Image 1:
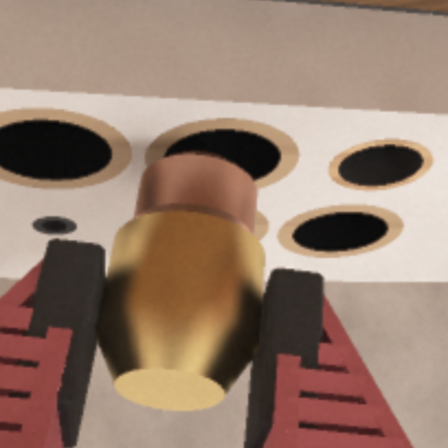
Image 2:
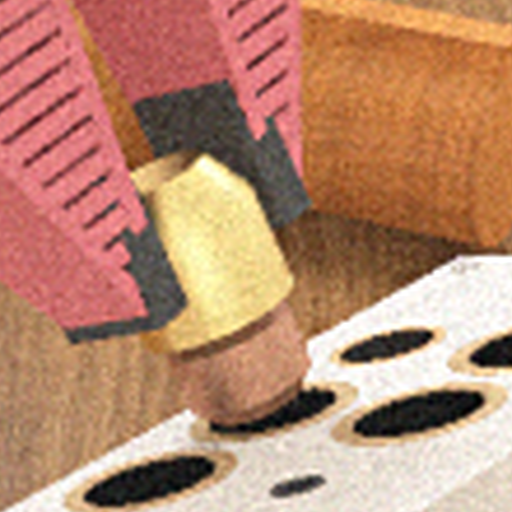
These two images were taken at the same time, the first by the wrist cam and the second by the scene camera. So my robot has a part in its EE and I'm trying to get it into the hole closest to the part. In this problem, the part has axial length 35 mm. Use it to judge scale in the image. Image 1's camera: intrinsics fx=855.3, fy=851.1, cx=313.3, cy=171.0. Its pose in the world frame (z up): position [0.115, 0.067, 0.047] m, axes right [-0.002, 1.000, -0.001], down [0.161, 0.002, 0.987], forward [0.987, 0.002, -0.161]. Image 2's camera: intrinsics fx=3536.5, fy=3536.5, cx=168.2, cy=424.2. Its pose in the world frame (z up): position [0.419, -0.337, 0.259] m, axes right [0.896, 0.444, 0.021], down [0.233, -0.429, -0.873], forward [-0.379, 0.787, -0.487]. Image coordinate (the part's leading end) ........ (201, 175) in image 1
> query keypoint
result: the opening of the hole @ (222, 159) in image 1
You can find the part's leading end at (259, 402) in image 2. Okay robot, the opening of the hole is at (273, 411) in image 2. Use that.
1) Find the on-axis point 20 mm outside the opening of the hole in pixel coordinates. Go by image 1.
(226, 277)
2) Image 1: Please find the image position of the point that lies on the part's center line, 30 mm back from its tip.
(175, 354)
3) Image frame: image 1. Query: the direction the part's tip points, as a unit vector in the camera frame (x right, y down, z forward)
[0.04, -0.81, 0.59]
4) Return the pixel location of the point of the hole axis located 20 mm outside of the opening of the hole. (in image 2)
(239, 273)
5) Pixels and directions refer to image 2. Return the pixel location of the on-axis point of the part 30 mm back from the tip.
(170, 208)
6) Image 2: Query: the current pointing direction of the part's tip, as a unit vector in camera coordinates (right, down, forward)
[0.41, 0.87, 0.29]
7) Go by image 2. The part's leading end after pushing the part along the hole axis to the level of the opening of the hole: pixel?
(263, 419)
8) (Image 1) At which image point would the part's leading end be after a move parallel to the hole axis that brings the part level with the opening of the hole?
(201, 161)
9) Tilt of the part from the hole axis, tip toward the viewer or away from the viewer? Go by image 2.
Away
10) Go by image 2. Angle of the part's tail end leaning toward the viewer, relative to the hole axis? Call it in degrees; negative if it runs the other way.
2
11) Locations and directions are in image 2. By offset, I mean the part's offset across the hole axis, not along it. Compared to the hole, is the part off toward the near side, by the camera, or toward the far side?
Toward the near side, 3 mm.
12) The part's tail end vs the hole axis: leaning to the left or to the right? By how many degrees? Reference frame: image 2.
Left, 10°
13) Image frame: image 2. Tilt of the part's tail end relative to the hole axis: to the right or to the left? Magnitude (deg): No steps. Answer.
Left, 10°
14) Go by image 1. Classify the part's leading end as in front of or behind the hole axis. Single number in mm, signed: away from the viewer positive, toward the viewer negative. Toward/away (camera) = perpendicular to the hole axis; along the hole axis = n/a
1
